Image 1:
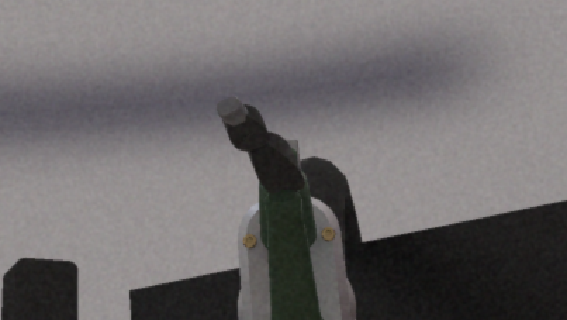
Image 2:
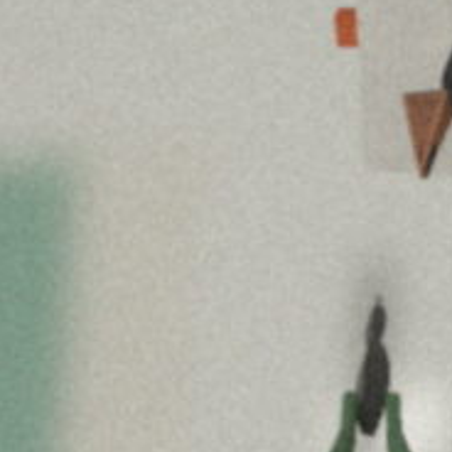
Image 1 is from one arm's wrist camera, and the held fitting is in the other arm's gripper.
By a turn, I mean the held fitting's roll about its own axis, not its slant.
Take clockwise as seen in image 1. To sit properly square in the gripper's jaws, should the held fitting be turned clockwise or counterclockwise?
Clockwise

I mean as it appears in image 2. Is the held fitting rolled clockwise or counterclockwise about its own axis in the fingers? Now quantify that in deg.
16° clockwise

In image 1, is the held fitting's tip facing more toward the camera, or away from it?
Toward
